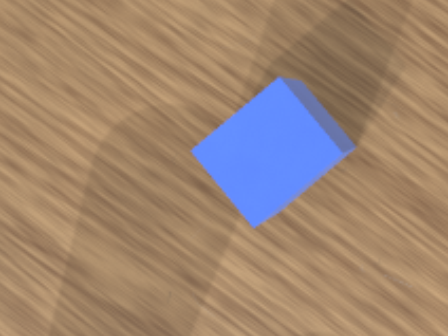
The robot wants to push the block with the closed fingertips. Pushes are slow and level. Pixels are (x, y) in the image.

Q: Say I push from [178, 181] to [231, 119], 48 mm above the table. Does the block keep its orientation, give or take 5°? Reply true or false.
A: false
